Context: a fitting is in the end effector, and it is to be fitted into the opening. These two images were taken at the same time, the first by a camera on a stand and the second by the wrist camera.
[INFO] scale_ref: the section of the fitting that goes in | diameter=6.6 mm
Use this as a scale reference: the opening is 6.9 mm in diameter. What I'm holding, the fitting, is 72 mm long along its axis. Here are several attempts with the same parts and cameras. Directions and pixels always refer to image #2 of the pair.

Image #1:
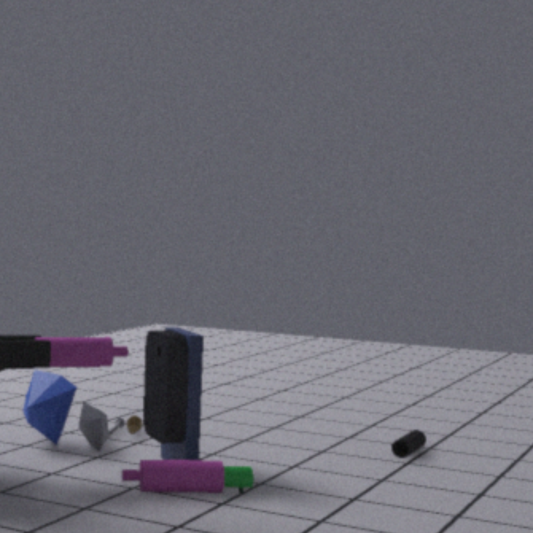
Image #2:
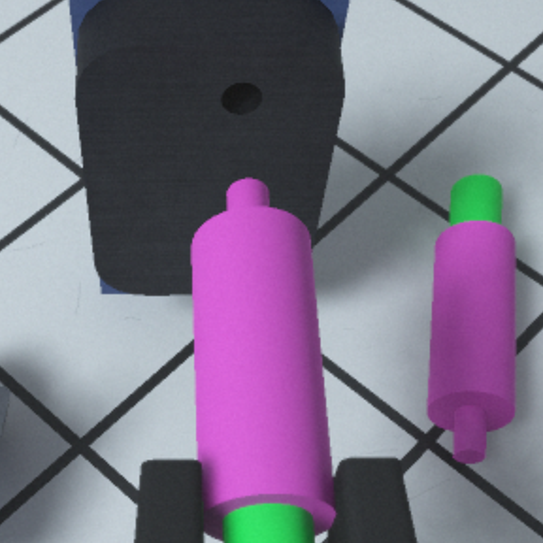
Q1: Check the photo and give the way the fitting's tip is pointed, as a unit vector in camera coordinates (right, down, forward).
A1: [-0.01, -0.90, 0.44]

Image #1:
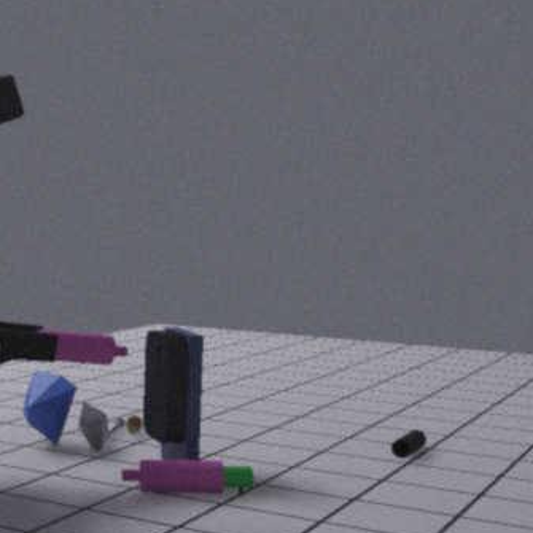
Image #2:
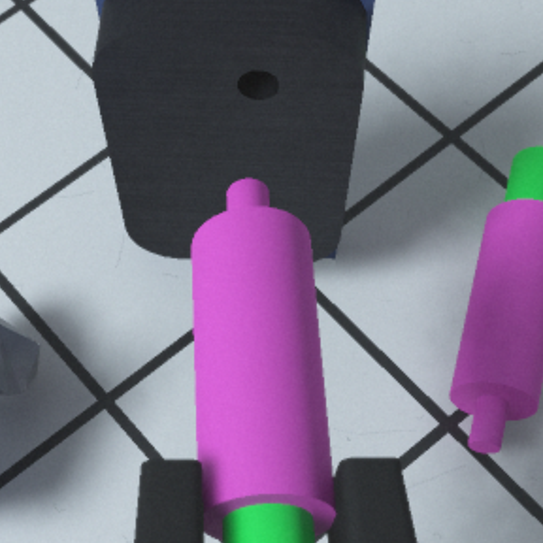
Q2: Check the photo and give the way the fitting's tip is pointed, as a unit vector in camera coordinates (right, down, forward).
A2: [-0.01, -0.90, 0.44]
